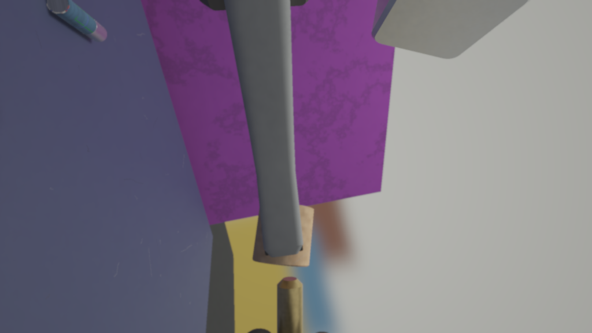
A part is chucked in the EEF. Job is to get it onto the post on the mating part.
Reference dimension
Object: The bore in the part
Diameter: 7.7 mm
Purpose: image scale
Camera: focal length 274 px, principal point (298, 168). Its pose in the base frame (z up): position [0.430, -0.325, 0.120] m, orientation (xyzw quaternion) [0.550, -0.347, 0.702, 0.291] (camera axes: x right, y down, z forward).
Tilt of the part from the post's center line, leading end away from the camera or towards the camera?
towards

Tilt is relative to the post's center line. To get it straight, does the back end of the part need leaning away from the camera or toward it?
Toward the camera

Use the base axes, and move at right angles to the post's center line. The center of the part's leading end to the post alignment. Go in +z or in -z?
+z

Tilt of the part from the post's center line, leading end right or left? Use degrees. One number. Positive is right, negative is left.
-6

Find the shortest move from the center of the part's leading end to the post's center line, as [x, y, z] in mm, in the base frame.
[-0.6, 0.2, 2.3]

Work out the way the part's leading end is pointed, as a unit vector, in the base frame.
[-0.88, -0.36, -0.30]

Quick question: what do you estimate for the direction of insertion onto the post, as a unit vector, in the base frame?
[-0.84, -0.51, -0.18]

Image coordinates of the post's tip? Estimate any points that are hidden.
(289, 278)

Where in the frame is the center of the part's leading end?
(280, 263)

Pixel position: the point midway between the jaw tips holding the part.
(283, 246)

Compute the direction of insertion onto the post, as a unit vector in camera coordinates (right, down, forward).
[0.00, 1.00, -0.09]

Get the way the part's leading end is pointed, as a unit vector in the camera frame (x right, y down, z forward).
[-0.10, 0.96, -0.26]

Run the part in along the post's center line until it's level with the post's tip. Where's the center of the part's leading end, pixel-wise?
(280, 278)
